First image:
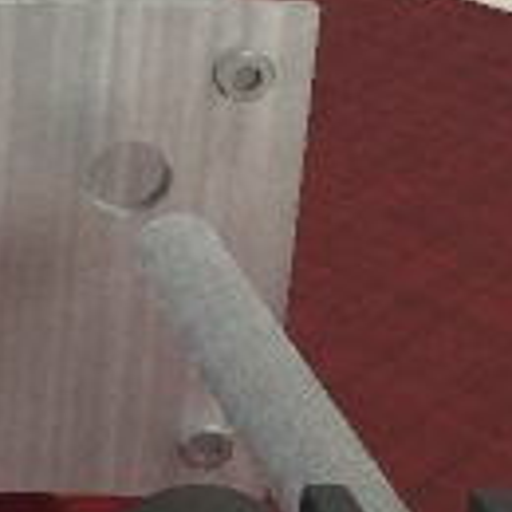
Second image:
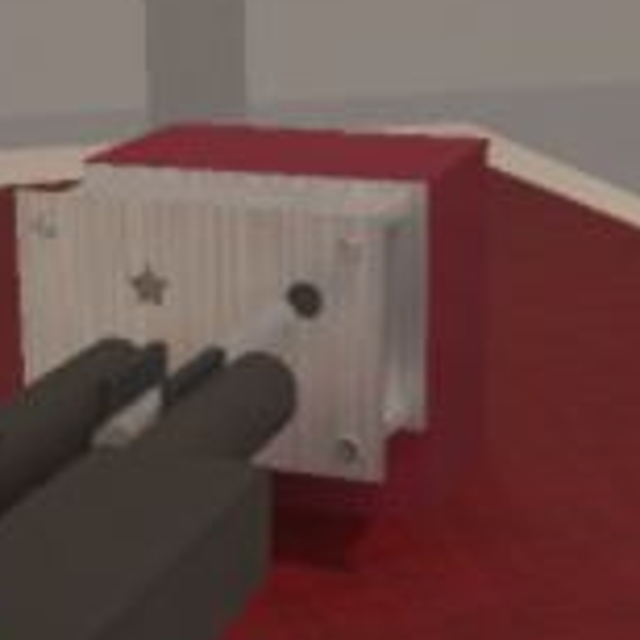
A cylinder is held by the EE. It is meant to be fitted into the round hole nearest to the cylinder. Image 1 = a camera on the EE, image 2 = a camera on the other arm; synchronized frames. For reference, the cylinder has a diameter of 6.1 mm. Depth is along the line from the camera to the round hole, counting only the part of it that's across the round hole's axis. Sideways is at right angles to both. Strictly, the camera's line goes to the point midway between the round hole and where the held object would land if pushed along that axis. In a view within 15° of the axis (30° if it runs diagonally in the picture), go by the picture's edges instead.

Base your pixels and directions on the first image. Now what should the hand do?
It's lined up and straight, so guide it straight in.

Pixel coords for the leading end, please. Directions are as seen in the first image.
[175, 249]

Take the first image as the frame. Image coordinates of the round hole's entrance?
[129, 178]

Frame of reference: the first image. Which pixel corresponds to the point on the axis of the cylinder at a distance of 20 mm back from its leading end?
[282, 415]

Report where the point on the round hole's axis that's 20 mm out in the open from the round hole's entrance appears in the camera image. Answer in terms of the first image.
[217, 317]

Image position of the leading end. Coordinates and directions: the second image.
[279, 319]

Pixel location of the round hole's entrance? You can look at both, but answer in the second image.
[303, 301]

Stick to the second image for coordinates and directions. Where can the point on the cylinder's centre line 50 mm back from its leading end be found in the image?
[144, 423]

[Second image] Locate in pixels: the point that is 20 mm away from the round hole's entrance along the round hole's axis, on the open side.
[259, 335]

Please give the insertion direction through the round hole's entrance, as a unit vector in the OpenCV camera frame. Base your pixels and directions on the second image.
[0.38, -0.23, 0.90]

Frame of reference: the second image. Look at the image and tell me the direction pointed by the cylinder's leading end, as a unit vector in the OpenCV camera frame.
[0.38, -0.23, 0.90]

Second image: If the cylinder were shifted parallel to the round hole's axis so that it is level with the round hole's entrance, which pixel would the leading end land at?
[303, 300]

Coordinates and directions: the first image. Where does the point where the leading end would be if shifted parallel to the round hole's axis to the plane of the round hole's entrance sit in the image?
[129, 177]
